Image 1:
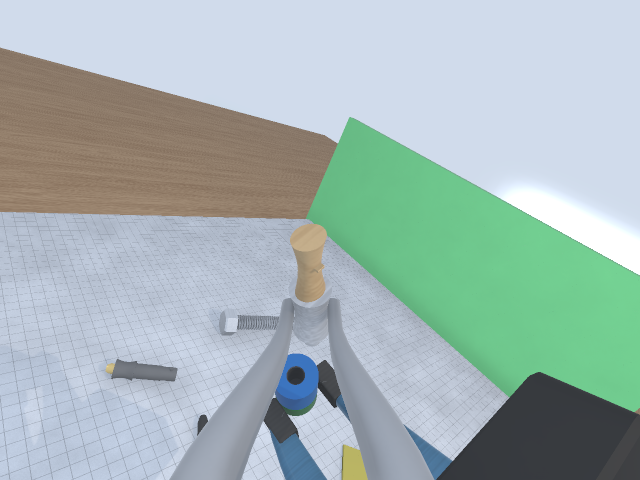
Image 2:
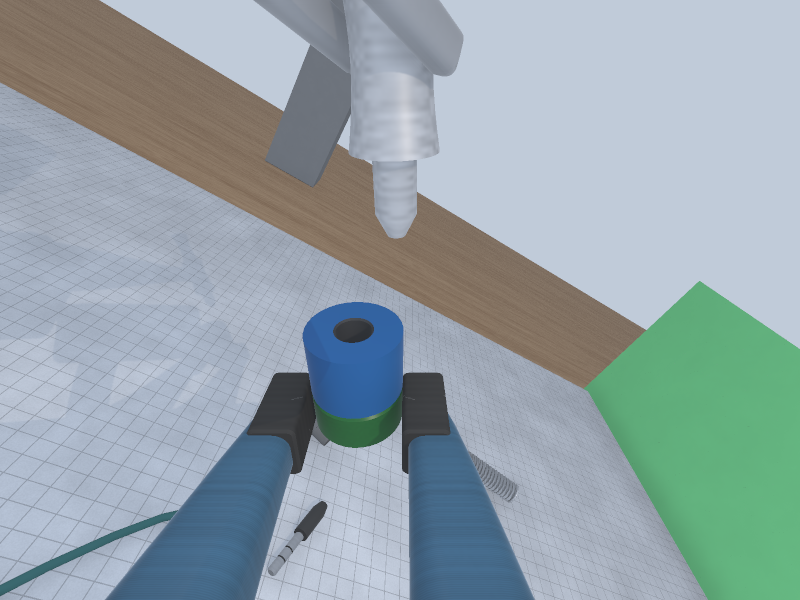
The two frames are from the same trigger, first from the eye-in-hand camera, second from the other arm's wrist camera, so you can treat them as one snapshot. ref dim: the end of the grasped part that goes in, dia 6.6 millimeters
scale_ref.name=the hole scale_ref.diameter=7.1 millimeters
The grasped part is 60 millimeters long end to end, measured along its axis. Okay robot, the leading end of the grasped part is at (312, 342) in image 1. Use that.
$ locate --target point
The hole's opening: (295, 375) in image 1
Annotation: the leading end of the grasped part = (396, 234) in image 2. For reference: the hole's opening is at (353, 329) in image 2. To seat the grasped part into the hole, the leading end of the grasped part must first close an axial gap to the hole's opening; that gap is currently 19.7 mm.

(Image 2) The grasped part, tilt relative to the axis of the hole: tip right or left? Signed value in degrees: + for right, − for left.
+1
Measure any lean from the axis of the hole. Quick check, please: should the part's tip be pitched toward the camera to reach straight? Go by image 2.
No
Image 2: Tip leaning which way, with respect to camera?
Toward the camera.
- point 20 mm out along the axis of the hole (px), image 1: (295, 355)
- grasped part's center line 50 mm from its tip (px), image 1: (309, 262)
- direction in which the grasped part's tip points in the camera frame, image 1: [0.00, 0.66, 0.75]
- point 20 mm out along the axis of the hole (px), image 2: (346, 232)
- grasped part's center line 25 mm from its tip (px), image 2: (391, 54)
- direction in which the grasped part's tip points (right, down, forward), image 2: [0.02, 0.84, 0.54]
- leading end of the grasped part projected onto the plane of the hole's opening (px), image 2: (396, 329)
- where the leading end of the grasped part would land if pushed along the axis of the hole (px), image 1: (311, 363)
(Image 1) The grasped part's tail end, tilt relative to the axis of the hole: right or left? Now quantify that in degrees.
left, 2°
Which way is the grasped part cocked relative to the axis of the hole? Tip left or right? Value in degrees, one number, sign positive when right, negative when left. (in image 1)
+2
